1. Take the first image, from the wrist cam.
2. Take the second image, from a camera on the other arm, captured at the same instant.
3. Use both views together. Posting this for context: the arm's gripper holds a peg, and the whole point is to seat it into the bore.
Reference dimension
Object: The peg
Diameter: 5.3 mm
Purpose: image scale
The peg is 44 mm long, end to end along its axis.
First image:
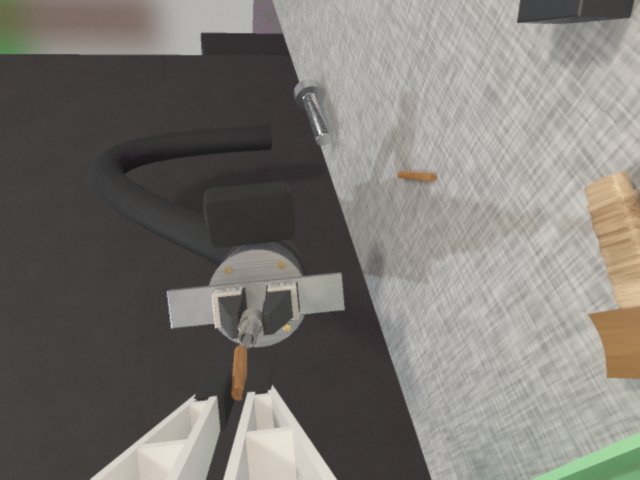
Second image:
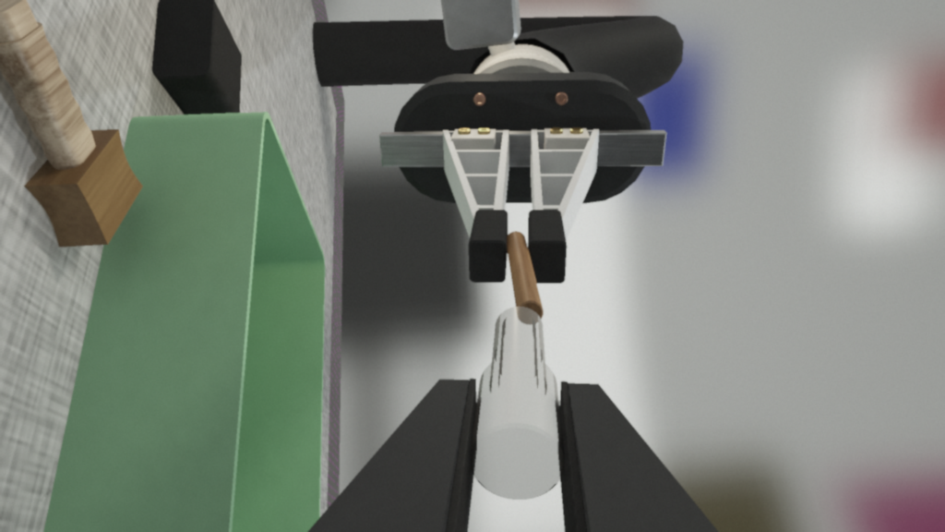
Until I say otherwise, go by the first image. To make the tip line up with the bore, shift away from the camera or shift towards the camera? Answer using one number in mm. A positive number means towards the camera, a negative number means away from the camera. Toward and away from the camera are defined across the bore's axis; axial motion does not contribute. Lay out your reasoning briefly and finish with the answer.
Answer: The first image: tip at (240, 350), bore at (247, 339)
The second image: tip at (530, 313), bore at (519, 327)
Let g be the gap along the axis, d the offset away from the first image's camera, and s the offset to the right in the first image
s ≈ -1.4 mm
In the first image it looks 5.3 mm out along the axis: 0.31 g + 0.95 d + 0.01 s = 5.3
In the second image it looks 2.7 mm out along the axis: 0.46 g - 0.83 d - 0.31 s = 2.7
Solving: g = 9.5 mm, d = 2.5 mm
Final answer: 2.5
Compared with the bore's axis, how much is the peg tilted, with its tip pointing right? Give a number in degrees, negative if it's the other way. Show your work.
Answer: Tip at (240, 350)
30 mm back along its center line: (239, 377)
If it were straight, that would be at (233, 378)
The difference has a component of 5.9 px right
At about 2.76 px/mm, that's 5.9 / 2.76 = 2.1 mm
Its back end leans asin(2.1 / 30) = 4° that way, so its tip points left
Final answer: -4
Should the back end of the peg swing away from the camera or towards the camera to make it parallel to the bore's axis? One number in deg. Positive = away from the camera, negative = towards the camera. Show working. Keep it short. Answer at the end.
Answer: If it were straight, the peg would be seen about 19° from end-on
It's seen about 18° from end-on
Its back end leans 19 - 18 = 1° towards the camera, so its tip points away from the camera
Final answer: 1
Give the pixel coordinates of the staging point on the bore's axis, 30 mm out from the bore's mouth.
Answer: (241, 363)
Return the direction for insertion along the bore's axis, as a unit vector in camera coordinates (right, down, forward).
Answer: [-0.08, -0.09, 0.99]
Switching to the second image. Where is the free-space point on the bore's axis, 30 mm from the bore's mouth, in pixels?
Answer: (519, 266)
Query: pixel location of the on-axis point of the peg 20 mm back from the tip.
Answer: (522, 274)
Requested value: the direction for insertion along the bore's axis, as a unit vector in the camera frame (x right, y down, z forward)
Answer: [-0.08, 0.36, -0.93]
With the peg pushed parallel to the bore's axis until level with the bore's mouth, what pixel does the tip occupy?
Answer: (530, 336)
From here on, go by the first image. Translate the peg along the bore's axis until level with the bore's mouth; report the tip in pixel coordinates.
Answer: (242, 343)
